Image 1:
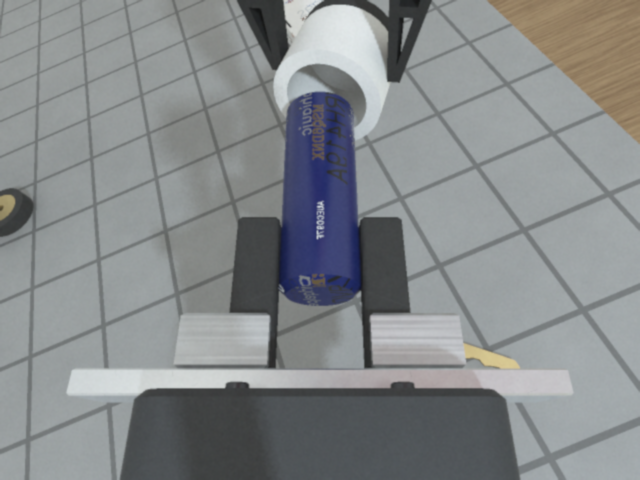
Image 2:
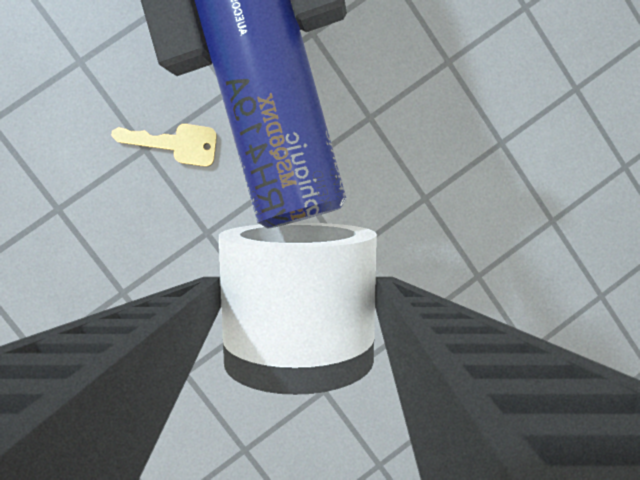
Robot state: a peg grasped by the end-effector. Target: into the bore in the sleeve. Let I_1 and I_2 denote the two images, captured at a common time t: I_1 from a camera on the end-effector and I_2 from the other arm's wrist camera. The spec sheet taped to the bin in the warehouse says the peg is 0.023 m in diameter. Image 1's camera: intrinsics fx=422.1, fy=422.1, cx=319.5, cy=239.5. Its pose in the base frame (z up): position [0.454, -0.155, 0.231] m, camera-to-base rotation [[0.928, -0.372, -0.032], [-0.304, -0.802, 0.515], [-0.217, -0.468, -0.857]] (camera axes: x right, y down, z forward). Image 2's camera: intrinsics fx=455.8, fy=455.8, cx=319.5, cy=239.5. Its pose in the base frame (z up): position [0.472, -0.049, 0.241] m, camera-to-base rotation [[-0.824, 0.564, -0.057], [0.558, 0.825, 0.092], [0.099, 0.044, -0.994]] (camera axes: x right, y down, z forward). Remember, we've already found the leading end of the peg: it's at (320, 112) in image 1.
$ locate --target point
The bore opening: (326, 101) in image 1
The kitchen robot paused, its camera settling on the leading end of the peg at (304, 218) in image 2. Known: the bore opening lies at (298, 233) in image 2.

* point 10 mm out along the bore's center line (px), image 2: (297, 192)
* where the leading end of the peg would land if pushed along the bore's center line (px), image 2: (304, 231)
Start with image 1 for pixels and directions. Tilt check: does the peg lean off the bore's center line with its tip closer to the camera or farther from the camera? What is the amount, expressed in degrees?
1° closer
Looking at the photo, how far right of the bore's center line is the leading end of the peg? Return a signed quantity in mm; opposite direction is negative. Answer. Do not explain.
-0.4
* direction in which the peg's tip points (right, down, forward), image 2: [0.27, 0.96, 0.02]
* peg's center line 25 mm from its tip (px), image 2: (277, 121)
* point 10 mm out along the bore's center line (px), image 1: (317, 120)
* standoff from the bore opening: 3.3 mm
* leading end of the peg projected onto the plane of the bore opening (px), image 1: (322, 106)
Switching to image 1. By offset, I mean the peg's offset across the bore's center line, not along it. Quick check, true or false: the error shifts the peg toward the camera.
False
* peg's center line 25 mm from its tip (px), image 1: (320, 172)
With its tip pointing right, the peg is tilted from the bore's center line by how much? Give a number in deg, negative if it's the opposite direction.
-18
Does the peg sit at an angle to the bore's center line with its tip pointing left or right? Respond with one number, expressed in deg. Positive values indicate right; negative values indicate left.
-18
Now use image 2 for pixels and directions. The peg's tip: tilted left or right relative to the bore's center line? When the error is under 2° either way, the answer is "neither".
right
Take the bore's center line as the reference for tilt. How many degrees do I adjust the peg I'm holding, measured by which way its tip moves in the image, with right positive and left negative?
-15°
